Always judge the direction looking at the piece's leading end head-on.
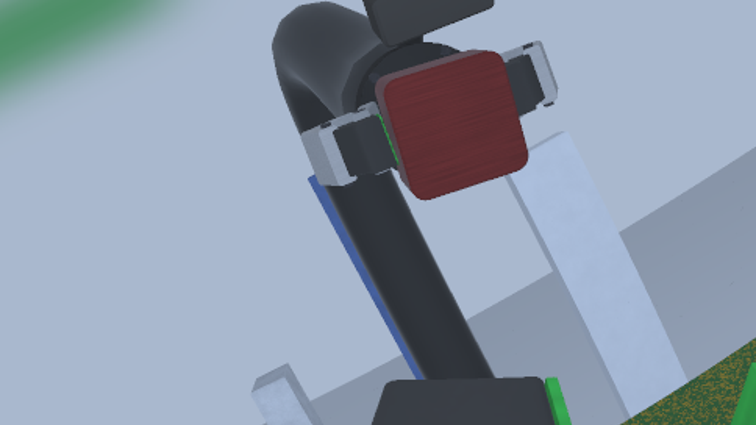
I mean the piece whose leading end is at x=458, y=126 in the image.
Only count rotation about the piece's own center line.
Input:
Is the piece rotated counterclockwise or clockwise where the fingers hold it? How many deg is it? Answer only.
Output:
clockwise, 4 degrees
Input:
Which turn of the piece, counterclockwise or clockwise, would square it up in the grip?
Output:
counterclockwise
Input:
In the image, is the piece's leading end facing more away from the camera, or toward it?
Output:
toward
